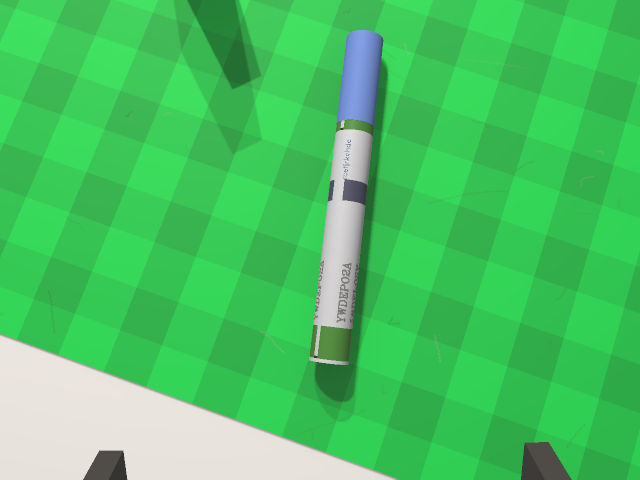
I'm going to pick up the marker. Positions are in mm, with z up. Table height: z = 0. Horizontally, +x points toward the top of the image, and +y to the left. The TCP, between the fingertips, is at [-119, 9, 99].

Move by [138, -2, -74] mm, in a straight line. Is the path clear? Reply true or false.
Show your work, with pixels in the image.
Path of the gripper's tip: [324, 471] to [327, 68]
Height above the table: 99 mm to 25 mm
Nothing is in the way.
Answer: true

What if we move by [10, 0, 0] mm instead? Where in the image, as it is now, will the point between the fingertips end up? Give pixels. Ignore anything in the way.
[324, 431]

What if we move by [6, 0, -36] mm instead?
[323, 421]
